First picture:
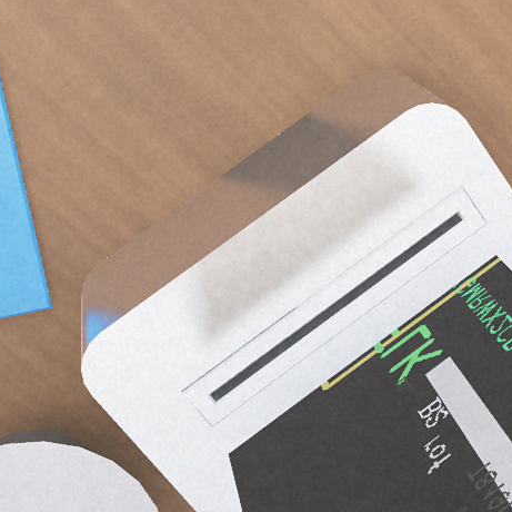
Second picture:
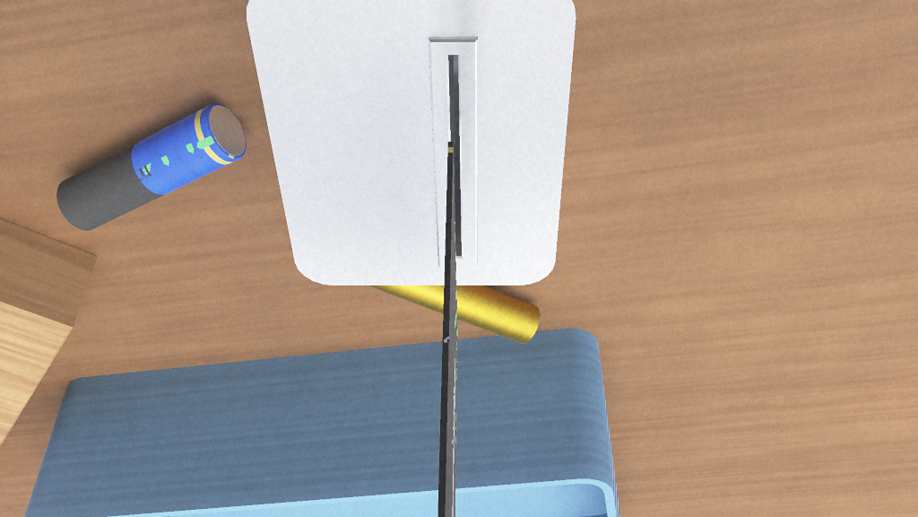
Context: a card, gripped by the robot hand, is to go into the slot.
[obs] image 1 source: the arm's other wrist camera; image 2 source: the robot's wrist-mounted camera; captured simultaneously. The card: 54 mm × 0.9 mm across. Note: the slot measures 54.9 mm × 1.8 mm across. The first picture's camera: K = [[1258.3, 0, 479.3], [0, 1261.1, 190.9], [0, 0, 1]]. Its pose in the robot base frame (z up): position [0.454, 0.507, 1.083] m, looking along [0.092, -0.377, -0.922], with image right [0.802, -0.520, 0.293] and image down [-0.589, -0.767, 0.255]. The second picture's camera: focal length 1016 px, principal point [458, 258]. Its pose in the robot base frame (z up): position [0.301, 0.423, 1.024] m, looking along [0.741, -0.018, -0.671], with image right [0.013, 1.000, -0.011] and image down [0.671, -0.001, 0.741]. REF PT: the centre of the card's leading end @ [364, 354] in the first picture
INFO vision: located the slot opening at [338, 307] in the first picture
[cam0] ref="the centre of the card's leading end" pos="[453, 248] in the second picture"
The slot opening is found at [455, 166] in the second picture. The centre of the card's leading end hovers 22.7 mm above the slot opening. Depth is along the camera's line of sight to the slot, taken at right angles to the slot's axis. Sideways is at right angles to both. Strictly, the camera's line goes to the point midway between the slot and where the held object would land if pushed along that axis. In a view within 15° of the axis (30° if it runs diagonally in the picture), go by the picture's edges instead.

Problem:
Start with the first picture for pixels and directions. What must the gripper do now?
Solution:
It's lined up and straight, so slide it straight in.
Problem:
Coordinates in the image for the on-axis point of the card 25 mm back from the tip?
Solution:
[400, 418]
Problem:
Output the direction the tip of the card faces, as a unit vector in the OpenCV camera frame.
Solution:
[-0.29, -0.25, 0.92]
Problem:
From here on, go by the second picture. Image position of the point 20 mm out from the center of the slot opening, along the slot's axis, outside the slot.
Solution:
[454, 238]
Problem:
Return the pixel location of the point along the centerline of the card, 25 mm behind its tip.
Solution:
[451, 355]
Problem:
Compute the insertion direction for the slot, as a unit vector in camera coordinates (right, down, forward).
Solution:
[0.01, -0.74, 0.67]
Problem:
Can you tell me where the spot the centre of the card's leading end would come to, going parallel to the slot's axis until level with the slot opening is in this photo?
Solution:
[455, 166]
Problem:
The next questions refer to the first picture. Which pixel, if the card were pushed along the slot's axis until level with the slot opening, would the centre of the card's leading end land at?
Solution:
[338, 307]
